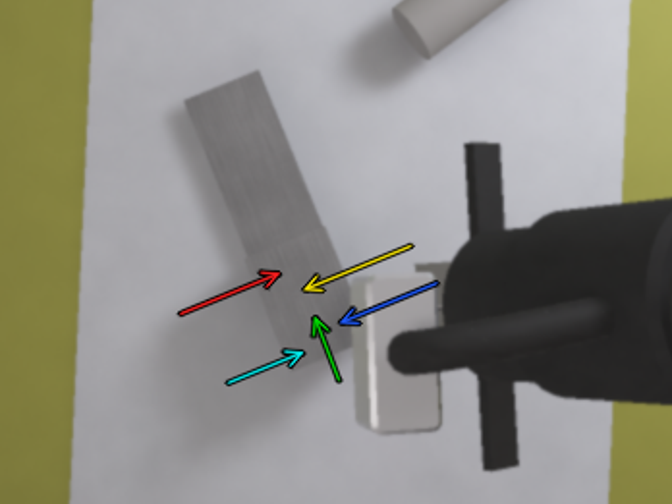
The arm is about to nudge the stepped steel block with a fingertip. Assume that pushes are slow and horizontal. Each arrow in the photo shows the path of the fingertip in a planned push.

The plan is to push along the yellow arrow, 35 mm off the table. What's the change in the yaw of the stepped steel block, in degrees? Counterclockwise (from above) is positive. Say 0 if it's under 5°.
-16
